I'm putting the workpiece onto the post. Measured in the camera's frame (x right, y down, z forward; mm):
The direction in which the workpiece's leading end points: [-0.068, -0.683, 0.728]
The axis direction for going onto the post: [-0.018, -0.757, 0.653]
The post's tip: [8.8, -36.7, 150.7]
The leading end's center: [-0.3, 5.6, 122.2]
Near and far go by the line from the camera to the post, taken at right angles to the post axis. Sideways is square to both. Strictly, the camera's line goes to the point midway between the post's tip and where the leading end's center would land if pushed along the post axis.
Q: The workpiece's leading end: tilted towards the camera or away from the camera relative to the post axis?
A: away

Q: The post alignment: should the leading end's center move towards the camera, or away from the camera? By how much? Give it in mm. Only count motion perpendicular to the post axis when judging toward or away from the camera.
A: towards, 5.4 mm

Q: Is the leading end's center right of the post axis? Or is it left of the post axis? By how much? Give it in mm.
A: left, 10.4 mm

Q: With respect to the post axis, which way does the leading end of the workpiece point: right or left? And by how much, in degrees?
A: left, 3°
